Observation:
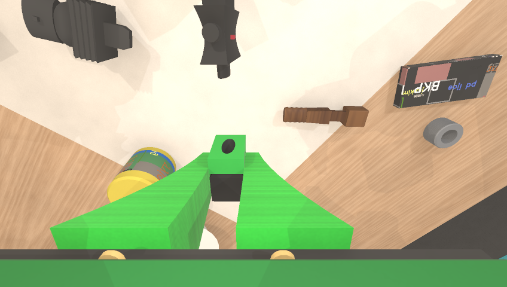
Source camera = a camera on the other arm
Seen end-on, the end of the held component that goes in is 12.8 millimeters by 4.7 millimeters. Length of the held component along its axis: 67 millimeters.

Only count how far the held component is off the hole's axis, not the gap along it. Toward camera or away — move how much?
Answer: 7.1 mm toward the camera.
